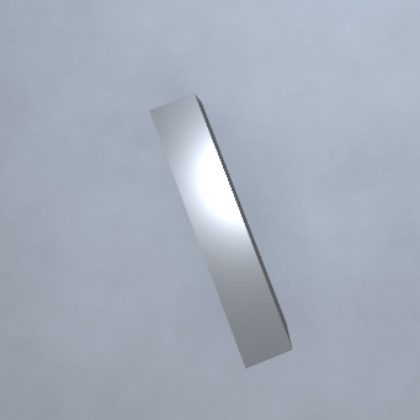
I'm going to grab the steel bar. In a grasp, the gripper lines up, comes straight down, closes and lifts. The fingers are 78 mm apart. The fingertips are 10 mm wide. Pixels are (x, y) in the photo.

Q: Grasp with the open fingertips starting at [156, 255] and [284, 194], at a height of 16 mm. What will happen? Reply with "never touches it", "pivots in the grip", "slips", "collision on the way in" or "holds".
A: holds
